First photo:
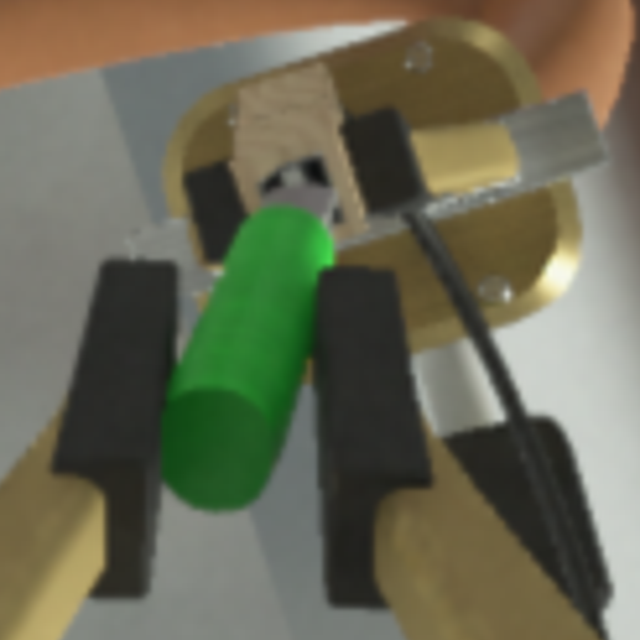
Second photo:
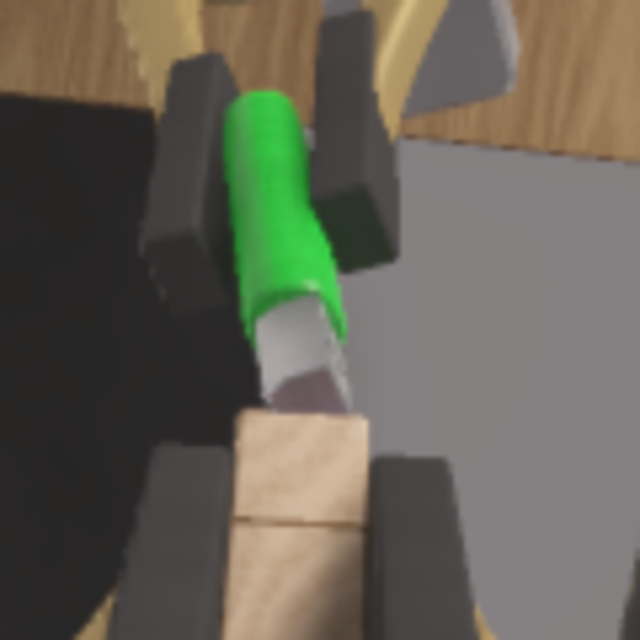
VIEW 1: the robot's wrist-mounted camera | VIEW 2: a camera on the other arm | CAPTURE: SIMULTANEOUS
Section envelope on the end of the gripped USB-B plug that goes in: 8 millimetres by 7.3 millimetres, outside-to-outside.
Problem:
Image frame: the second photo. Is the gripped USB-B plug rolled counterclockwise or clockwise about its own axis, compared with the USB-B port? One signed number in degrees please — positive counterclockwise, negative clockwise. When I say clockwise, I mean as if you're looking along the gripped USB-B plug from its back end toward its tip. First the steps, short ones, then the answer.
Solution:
Across its tip, its midline runs from (273, 415) to (342, 393)
Matched to the USB-B port, that would run from (271, 406) to (344, 402)
So it's rolled about 21° clockwise
So: -21
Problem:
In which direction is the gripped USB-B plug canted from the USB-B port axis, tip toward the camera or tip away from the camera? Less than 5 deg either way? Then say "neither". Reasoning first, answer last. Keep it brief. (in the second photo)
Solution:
Tip at (307, 404)
50 mm back along its center line: (266, 138)
If it were straight, that would be at (321, 117)
The difference has a component of 20.2 px away from the camera
At about 6.74 px/mm, that's 20.2 / 6.74 = 3.0 mm
Its back end leans asin(3.0 / 50) = 3° that way, so its tip points toward the camera
So: neither
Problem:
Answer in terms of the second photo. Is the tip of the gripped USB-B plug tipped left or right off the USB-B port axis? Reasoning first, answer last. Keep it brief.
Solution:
Tip at (307, 404)
50 mm back along its center line: (266, 138)
If it were straight, that would be at (321, 117)
The difference has a component of 54.9 px left
At about 8.13 px/mm, that's 54.9 / 8.13 = 6.8 mm
Its back end leans asin(6.8 / 50) = 8° that way, so its tip points right
So: right
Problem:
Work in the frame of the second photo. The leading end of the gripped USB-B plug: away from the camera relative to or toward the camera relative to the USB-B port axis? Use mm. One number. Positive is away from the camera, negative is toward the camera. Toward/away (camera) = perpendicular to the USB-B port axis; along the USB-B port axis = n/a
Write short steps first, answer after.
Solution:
The second photo: tip at (307, 404), USB-B port at (301, 463)
The first photo: tip at (300, 218), USB-B port at (299, 198)
Let g be the gap along the axis, d the offset away from the second photo's camera, and s the offset to the right in the second photo
s ≈ 0.3 mm
In the second photo it looks 5.8 mm out along the axis: 0.72 g - 0.69 d = 5.8
In the first photo it looks 2.2 mm out along the axis: 0.35 g - 0.9 d - 0.26 s = 2.2
Solving: g = 9.0 mm, d = 1.0 mm
So: 1.0
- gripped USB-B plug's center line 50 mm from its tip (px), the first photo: (218, 437)
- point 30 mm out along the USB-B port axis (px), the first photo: (304, 308)
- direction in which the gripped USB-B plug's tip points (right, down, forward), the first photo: [0.17, -0.24, 0.95]
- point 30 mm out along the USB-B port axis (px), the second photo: (311, 262)
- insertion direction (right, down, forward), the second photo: [-0.05, 0.63, -0.78]
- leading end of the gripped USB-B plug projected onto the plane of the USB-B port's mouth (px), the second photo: (304, 471)
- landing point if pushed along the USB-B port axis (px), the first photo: (298, 189)
